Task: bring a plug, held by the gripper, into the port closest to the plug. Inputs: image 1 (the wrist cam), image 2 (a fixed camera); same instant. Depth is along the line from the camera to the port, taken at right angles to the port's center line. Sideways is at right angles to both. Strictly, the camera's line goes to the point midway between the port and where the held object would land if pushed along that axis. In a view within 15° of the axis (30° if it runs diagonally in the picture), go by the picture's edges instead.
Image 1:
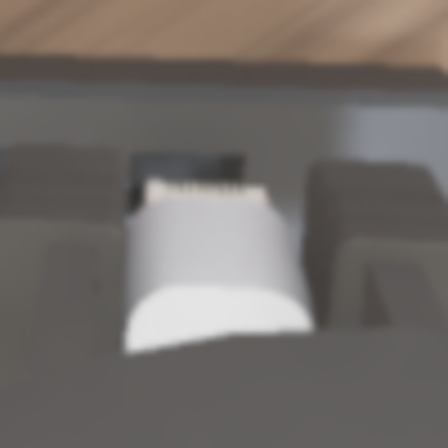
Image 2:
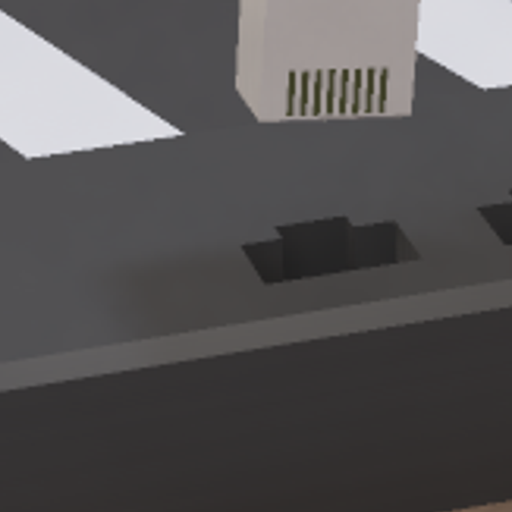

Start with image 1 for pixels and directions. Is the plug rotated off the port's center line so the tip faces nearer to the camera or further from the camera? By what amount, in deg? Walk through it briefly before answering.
Tip at (202, 215)
30 mm back along its center line: (213, 303)
If it were straight, that would be at (252, 304)
The difference has a component of 19.6 px nearer to the camera
At about 10.93 px/mm, that's 19.6 / 10.93 = 1.8 mm
Its rear end leans asin(1.8 / 30) = 3° that way, so its tip points further from the camera
Answer: further, 3 degrees

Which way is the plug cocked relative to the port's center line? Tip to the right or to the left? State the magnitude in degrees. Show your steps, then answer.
Tip at (202, 215)
30 mm back along its center line: (213, 303)
If it were straight, that would be at (252, 304)
The difference has a component of 33.5 px to the left
At about 11.62 px/mm, that's 33.5 / 11.62 = 2.9 mm
Its rear end leans asin(2.9 / 30) = 6° that way, so its tip points to the right
Answer: right, 6 degrees
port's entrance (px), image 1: (186, 186)
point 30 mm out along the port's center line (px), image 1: (230, 264)
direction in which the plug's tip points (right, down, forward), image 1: [0.10, -0.26, 0.96]
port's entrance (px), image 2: (330, 252)
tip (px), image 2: (322, 104)
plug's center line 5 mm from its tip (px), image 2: (327, 39)
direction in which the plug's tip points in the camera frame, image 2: [-0.08, 0.85, 0.52]
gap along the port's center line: 11.9 mm
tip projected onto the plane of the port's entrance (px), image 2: (329, 251)
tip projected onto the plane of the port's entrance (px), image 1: (186, 187)

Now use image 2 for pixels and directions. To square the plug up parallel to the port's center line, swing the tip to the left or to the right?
right

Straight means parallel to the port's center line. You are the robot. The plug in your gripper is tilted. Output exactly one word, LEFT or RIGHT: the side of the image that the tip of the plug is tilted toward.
LEFT
